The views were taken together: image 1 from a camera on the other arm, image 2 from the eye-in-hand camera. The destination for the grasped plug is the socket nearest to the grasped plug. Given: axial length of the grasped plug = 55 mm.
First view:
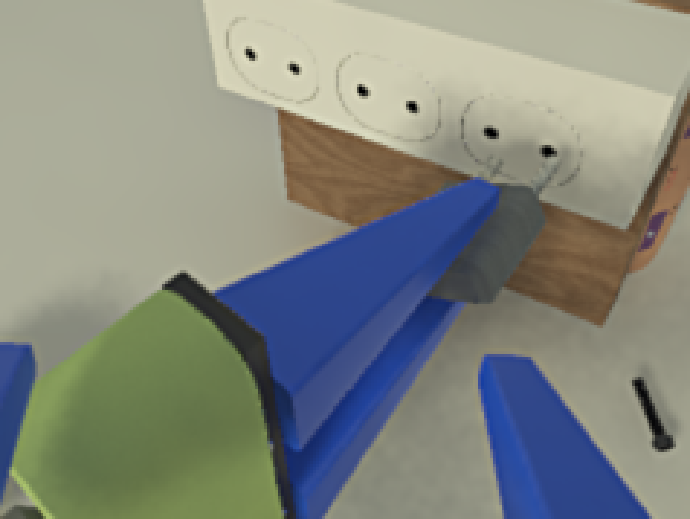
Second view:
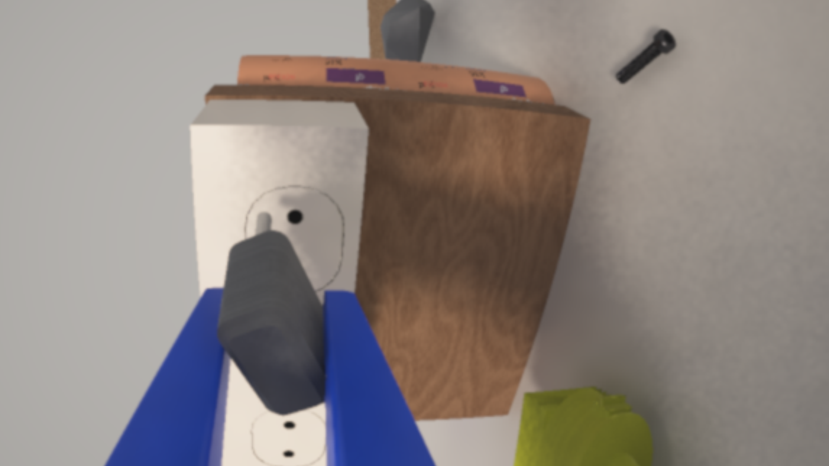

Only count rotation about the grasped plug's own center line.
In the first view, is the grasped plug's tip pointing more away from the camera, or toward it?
away

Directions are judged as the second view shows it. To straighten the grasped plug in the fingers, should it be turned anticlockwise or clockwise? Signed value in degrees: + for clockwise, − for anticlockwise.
25

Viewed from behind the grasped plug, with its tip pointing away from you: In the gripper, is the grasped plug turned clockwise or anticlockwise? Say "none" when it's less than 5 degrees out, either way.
anticlockwise
